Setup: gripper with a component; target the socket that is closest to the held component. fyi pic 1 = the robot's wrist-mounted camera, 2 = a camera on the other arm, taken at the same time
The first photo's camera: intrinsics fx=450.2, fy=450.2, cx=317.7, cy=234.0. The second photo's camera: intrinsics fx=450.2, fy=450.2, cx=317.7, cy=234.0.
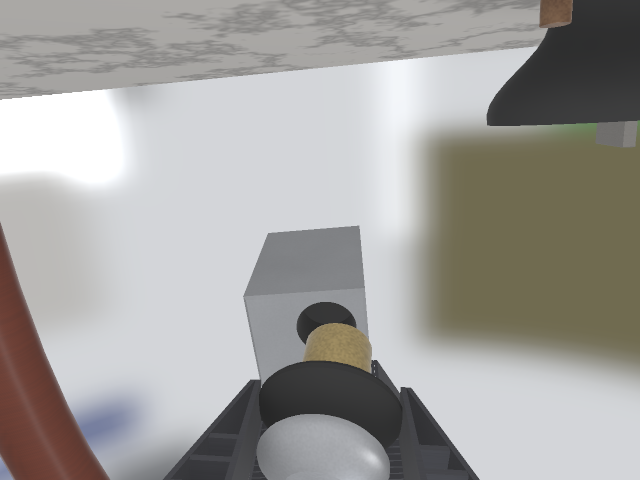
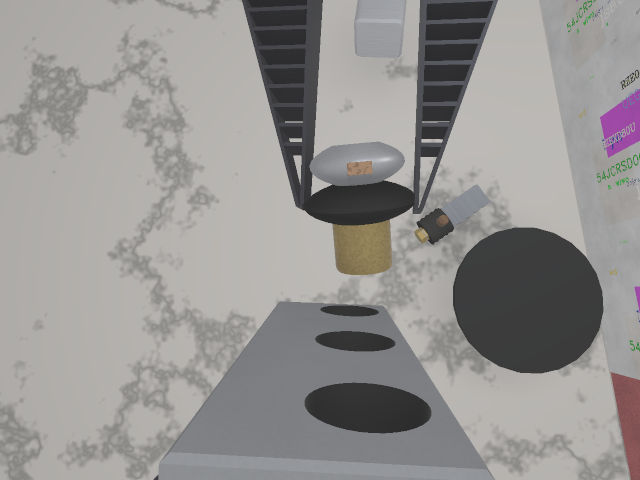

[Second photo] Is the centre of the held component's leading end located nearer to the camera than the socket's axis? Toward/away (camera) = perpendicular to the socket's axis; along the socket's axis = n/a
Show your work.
The second photo: tip at [364, 267], socket at [349, 310]
The first photo: tip at [339, 345], socket at [326, 327]
Let g be the gap along the axis, d the offset away from the second photo's camera, and s the offset to the right in the second photo
s ≈ 5.3 mm
In the second photo it looks 17.7 mm out along the axis: 0.98 g + 0.18 d = 17.7
In the first photo it looks 5.8 mm out along the axis: 0.57 g - 0.82 d - 0.08 s = 5.8
Solving: g = 17.3 mm, d = 4.4 mm
Answer: No

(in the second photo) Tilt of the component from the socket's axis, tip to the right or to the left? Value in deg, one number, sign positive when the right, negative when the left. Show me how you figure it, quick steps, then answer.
Tip at [364, 267]
30 mm back along its center line: [358, 194]
If it were straight, that would be at [367, 193]
The difference has a component of 8.3 px to the left
At about 2.51 px/mm, that's 8.3 / 2.51 = 3.3 mm
Its back end leans asin(3.3 / 30) = 6° that way, so its tip points to the right
Answer: 6

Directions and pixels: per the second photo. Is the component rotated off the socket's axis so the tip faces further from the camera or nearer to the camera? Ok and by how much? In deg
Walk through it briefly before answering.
If it were straight, the component would be seen about 85° from end-on
It's seen about 74° from end-on
Its back end leans 85 - 74 = 11° nearer to the camera, so its tip points further from the camera
Answer: Further, 11°

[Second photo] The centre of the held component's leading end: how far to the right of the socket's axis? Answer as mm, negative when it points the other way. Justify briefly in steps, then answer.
Tip at [364, 267], socket at [349, 310]
Gap along the axis ≈ 17.2 mm
Pushed straight in, it lands at [362, 309]
Its miss has a component of 13.2 px to the right
Scale that way ≈ 2.49 px/mm
Offset = 13.2 / 2.49 = 5.3 mm
Answer: 5.3
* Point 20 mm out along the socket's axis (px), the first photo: [324, 361]
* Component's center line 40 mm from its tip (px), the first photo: [323, 455]
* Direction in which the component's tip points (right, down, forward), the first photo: [0.15, -0.56, 0.81]
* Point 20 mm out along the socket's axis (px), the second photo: [351, 260]
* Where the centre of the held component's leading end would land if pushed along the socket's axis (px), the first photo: [339, 317]
